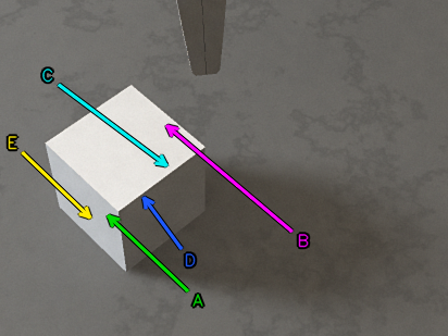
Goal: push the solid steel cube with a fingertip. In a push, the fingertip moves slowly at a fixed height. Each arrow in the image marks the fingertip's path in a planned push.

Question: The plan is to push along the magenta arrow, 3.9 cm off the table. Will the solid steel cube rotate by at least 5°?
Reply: Yes.
